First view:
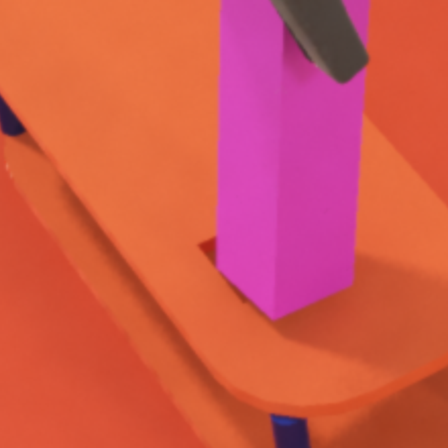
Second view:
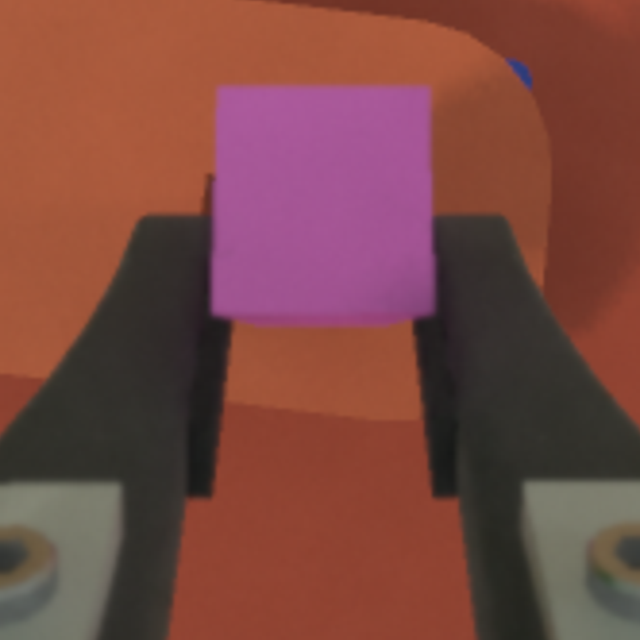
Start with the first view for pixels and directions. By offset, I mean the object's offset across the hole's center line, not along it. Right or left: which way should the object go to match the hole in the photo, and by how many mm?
Left, 2.5 mm

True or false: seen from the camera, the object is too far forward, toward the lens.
True

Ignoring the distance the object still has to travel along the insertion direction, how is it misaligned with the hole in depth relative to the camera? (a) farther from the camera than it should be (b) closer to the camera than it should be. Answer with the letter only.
b

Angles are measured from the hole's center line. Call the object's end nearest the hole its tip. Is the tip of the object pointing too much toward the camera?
Yes

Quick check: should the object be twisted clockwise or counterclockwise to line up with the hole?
clockwise

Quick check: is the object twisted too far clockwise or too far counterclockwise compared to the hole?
counterclockwise

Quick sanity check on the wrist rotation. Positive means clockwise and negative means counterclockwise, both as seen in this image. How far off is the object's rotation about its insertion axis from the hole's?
-7°

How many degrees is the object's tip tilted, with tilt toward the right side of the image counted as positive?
-8°

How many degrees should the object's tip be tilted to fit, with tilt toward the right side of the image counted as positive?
8°
